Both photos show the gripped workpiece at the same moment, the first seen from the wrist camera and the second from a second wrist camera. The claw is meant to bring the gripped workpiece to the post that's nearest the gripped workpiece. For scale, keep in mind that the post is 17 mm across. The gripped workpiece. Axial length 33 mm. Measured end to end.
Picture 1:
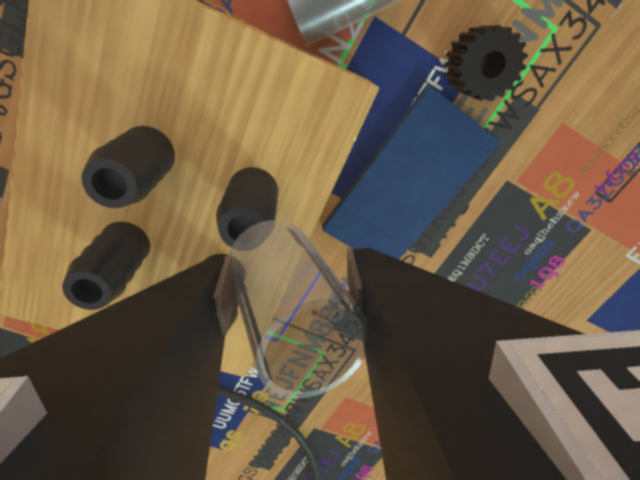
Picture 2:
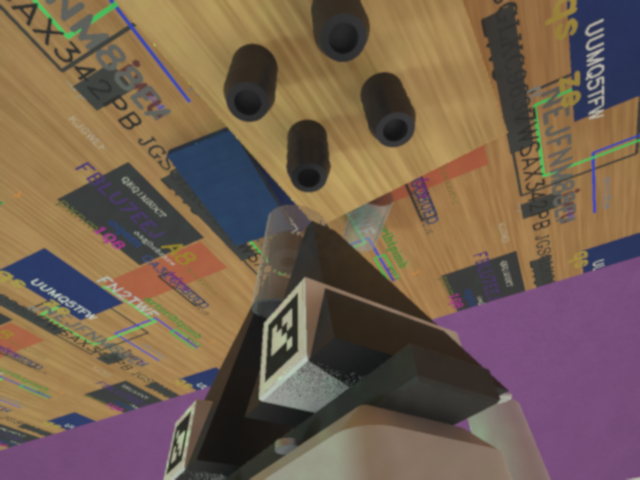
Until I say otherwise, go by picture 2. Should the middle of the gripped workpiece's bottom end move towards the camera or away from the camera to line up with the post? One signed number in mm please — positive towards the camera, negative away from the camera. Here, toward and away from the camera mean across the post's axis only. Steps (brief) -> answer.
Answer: Picture 2: leading end at (296, 221), post at (309, 178)
Picture 1: leading end at (270, 258), post at (243, 229)
Let g be the gap along the axis, d the offset away from picture 2's camera, and s the offset to the right in picture 2
s ≈ -4.7 mm
In picture 2 it looks 14.8 mm out along the axis: 0.58 g + 0.81 d + 0.02 s = 14.8
In picture 1 it looks 5.0 mm out along the axis: 0.46 g - 0.7 d - 0.55 s = 5.0
Solving: g = 15.9 mm, d = 7.0 mm
Answer: 7.0
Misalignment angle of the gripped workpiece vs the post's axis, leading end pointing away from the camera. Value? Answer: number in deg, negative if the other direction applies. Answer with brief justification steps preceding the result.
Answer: Leading end at (296, 221)
20 mm back along its center line: (289, 272)
If it were straight, that would be at (296, 263)
The difference has a component of 10.5 px away from the camera
At about 2.1 px/mm, that's 10.5 / 2.1 = 5.0 mm
Its tail end leans asin(5.0 / 20) = 14° that way, so its leading end points towards the camera
Answer: -14
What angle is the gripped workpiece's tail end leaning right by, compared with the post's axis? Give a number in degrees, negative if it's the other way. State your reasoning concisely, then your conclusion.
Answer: Leading end at (296, 221)
20 mm back along its center line: (289, 272)
If it were straight, that would be at (296, 263)
The difference has a component of 8.0 px left
At about 3.15 px/mm, that's 8.0 / 3.15 = 2.5 mm
Its tail end leans asin(2.5 / 20) = 7° that way, so its leading end points right
Answer: -7
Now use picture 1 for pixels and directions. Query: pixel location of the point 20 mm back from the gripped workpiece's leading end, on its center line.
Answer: (293, 305)
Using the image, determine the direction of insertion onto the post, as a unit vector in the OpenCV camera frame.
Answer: [-0.06, -0.45, 0.89]
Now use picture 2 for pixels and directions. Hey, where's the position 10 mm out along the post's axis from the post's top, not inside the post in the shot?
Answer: (309, 195)
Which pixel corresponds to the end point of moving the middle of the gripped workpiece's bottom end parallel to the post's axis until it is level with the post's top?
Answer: (296, 193)
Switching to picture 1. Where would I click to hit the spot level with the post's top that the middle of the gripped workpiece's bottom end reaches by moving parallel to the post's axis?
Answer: (274, 229)
